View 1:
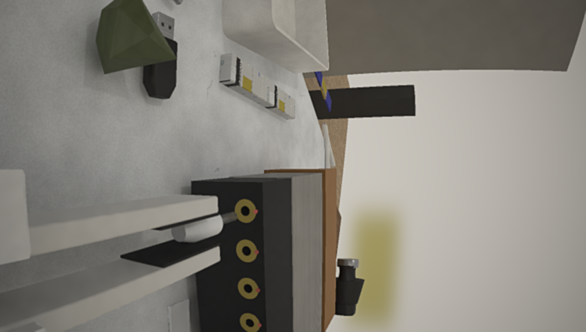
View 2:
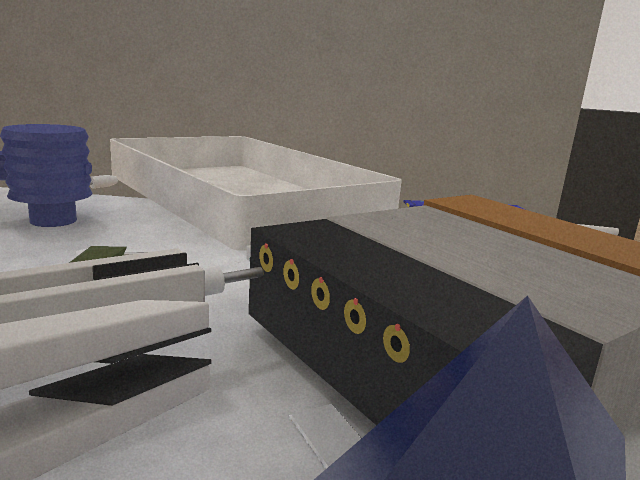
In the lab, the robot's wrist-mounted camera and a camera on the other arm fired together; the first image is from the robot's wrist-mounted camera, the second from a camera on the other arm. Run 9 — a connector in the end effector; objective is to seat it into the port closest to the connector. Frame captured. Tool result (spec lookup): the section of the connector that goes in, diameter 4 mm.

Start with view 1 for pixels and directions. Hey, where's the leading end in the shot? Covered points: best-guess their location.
x=234, y=216
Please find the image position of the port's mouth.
x=245, y=211
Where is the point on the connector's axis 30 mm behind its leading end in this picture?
x=194, y=227
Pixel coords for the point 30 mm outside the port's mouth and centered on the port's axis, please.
x=208, y=221
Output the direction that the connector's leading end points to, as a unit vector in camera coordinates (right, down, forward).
[0.34, 0.00, 0.94]
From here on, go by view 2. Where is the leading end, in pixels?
x=261, y=271
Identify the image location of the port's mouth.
x=266, y=258
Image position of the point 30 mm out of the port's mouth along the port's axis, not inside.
x=192, y=270
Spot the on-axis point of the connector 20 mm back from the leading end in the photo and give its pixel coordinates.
x=213, y=280
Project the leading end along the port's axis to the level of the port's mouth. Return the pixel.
x=268, y=270
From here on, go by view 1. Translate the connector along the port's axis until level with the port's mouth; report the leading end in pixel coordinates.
x=237, y=215
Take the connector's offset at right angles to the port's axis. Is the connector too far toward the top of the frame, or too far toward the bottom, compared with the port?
Too far toward the bottom
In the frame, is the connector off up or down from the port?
down
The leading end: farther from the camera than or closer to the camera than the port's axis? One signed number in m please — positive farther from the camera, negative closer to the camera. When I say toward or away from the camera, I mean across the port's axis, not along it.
0.0047
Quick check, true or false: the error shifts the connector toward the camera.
False
